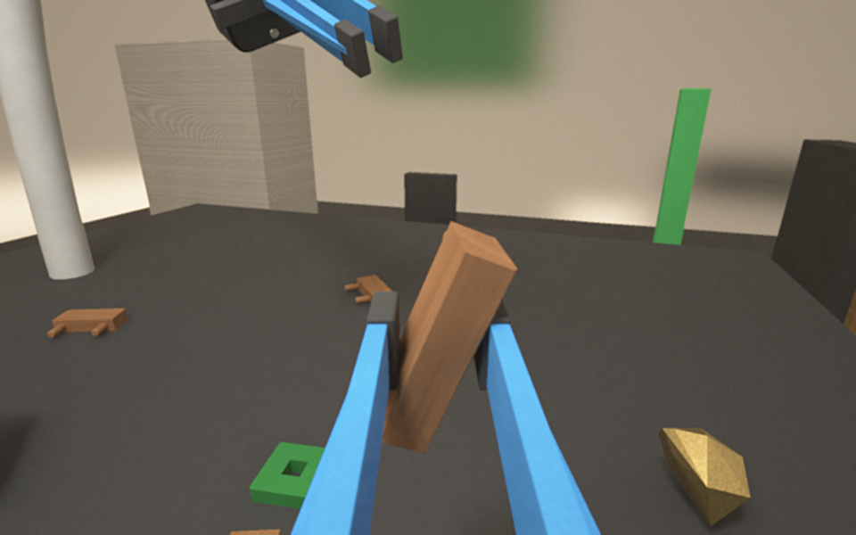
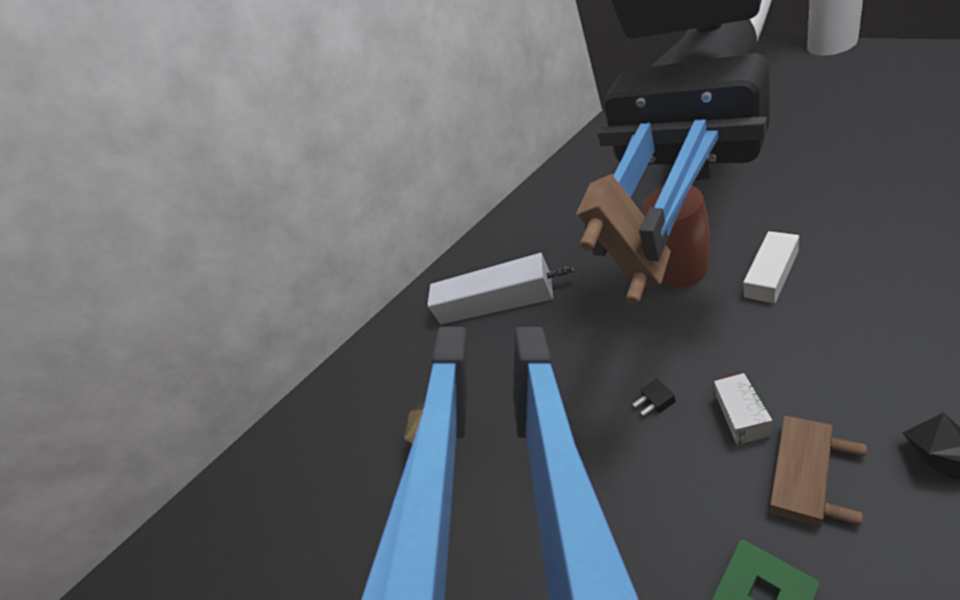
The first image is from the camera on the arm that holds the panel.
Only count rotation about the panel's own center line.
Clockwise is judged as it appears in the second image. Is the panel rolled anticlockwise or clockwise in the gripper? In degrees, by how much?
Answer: Anticlockwise, 22.3 degrees
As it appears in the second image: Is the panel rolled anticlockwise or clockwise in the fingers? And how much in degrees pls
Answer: Anticlockwise, 22.3 degrees
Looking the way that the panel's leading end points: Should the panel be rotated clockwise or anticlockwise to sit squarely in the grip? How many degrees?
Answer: Anticlockwise, 22.3 degrees
